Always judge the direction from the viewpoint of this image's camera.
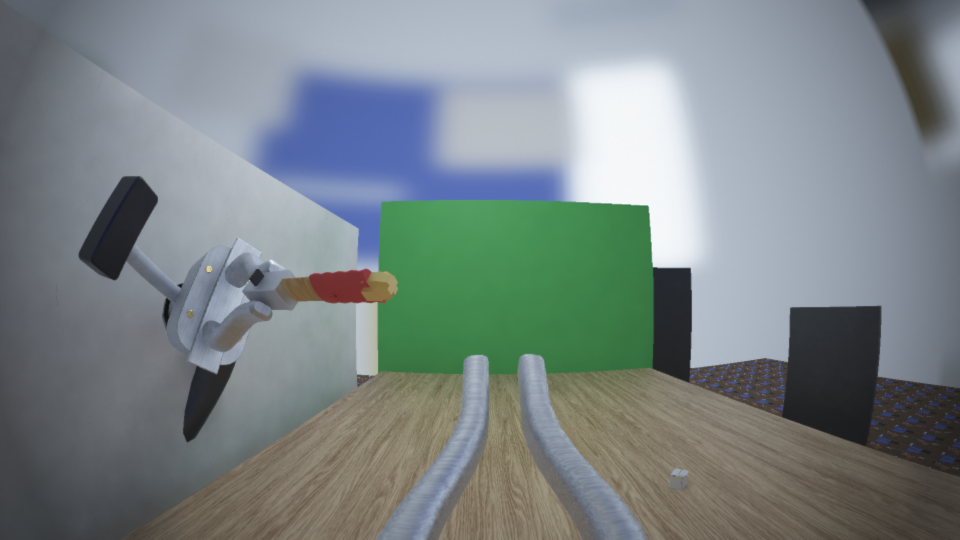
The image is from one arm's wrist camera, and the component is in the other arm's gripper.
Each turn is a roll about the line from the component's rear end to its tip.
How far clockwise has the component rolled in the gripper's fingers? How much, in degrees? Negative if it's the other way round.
16

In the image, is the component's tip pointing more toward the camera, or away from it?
Toward

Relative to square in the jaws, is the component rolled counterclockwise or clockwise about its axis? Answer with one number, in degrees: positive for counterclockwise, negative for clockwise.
-16
